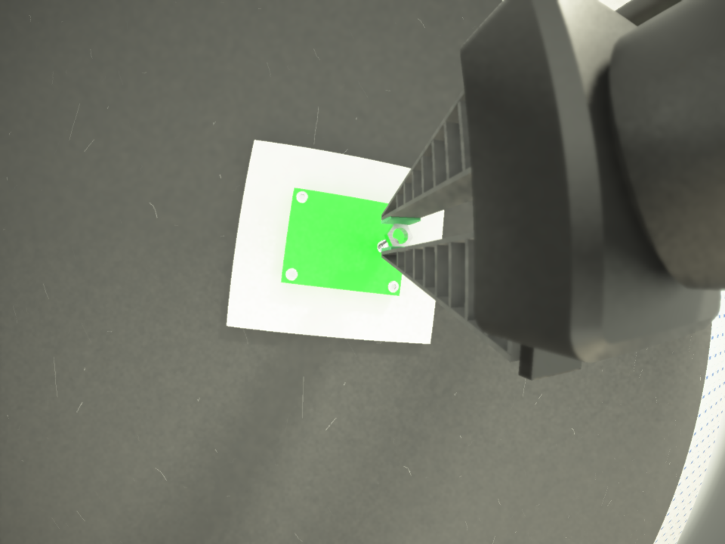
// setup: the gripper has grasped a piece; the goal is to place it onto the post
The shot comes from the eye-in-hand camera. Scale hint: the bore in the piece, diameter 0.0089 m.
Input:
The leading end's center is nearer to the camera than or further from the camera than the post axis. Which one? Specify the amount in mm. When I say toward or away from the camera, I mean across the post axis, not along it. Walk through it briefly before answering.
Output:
Leading end at [396, 237], post at [393, 244]
Gap along the axis ≈ 4.1 mm
Pushed straight on, it lands at [394, 237]
Its miss has a component of 2.5 px further from the camera
Scale that way ≈ 1.64 px/mm
Offset = 2.5 / 1.64 = 1.5 mm
=> further, 1.5 mm
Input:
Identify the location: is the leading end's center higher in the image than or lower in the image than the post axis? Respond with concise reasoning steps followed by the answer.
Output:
Leading end at [396, 237], post at [393, 244]
Gap along the axis ≈ 4.1 mm
Pushed straight on, it lands at [394, 237]
Its miss has a component of 6.1 px toward the top of the picture
Scale that way ≈ 1.76 px/mm
Offset = 6.1 / 1.76 = 3.5 mm
=> higher
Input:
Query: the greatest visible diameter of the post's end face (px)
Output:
13 px
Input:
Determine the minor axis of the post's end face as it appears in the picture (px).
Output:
13 px
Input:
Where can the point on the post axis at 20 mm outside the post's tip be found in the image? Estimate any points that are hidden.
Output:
[406, 241]
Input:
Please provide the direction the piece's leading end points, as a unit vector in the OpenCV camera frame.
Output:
[-0.23, 0.00, 0.97]
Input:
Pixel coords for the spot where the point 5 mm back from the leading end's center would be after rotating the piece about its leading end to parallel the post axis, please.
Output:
[399, 236]
